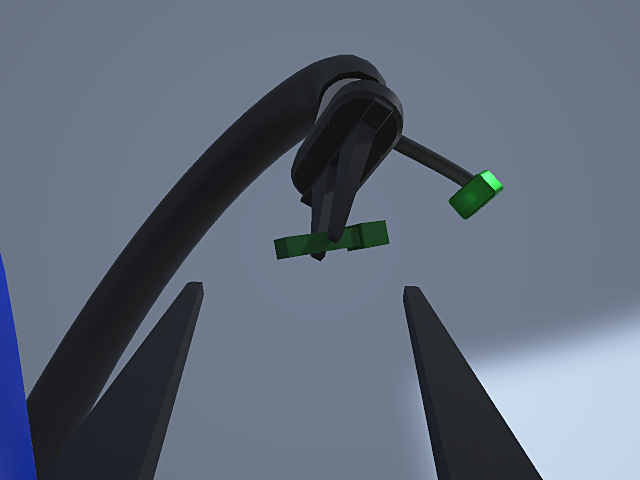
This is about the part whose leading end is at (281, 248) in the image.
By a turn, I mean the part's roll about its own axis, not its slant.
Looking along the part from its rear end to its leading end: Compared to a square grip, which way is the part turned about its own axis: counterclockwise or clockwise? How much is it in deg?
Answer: Counterclockwise, 28 degrees
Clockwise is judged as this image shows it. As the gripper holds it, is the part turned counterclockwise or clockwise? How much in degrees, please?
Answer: Clockwise, 28 degrees
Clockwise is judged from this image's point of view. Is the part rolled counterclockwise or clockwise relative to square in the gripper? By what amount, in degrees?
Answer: Clockwise, 28 degrees
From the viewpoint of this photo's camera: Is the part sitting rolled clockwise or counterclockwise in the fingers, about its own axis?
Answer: Clockwise
